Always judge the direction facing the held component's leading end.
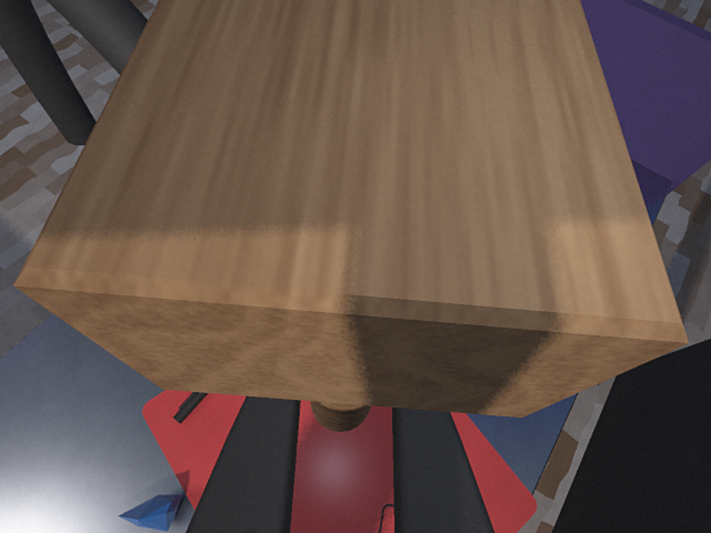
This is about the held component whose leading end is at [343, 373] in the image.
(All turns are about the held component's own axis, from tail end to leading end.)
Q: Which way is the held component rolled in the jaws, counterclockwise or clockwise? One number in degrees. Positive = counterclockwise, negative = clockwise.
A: +3
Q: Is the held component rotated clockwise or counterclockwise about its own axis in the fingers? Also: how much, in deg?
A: Counterclockwise, 3°
